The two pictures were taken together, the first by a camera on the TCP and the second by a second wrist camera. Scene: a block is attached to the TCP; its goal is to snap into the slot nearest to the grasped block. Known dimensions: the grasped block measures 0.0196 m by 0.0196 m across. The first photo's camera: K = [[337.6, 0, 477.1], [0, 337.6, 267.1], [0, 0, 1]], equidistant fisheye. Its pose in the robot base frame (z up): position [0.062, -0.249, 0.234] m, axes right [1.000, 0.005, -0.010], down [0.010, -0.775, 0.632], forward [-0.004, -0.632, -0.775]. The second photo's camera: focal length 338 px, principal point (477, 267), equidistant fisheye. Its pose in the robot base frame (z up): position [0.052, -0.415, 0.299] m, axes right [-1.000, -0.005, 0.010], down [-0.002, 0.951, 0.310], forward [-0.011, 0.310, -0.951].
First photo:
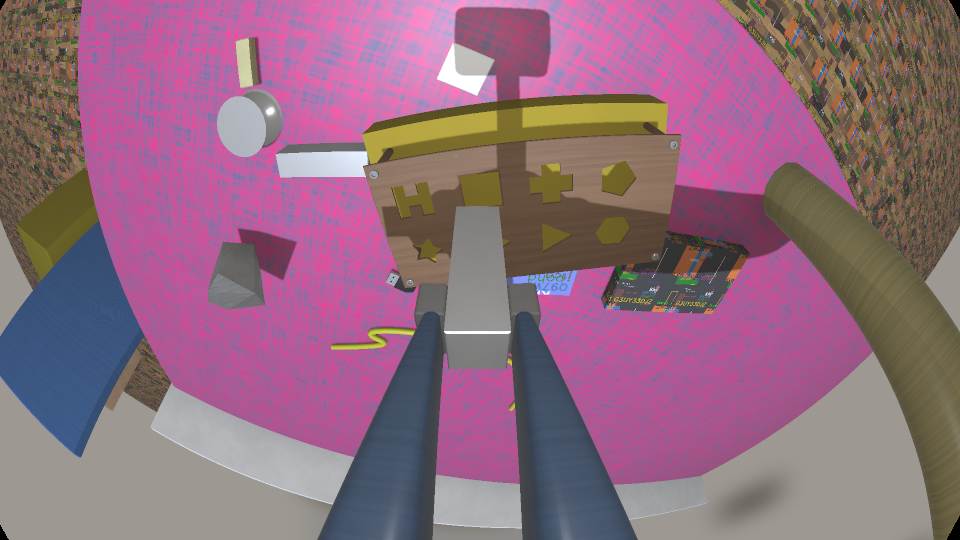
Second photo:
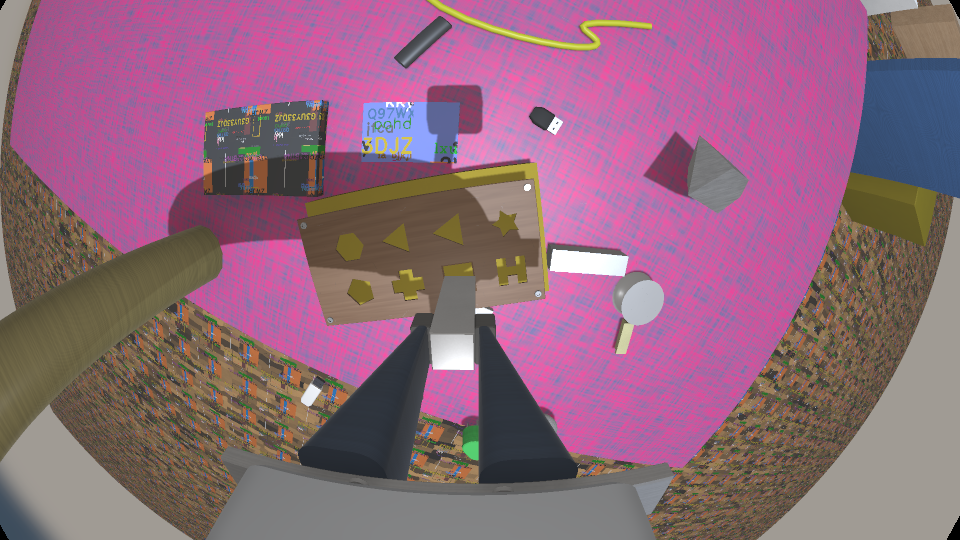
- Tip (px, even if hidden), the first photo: (477, 223)
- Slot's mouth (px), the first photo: (481, 191)
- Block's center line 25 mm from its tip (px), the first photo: (477, 255)
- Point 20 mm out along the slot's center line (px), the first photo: (481, 209)
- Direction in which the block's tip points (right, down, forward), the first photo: [0.00, -0.63, 0.77]
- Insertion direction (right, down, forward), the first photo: [0.01, -0.63, 0.77]
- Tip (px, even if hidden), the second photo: (460, 290)
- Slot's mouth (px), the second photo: (459, 278)
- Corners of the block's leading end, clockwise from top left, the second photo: (445, 276), (474, 276), (474, 303), (446, 303)
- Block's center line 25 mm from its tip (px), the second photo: (458, 306)
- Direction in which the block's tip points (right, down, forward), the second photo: [0.00, -0.31, 0.95]
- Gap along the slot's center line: 29.2 mm
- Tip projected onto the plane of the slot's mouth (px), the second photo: (461, 275)
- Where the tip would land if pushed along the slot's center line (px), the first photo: (478, 195)

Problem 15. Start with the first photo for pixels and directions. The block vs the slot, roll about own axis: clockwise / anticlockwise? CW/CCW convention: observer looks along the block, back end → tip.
Clockwise

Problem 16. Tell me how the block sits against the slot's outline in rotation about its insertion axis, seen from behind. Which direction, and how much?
Clockwise, 8.2 degrees

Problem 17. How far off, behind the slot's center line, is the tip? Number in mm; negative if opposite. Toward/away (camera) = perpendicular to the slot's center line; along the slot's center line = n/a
2.5

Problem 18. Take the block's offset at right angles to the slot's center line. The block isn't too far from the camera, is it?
Yes, it is.

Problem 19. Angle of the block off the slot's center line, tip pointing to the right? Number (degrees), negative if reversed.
-0.6
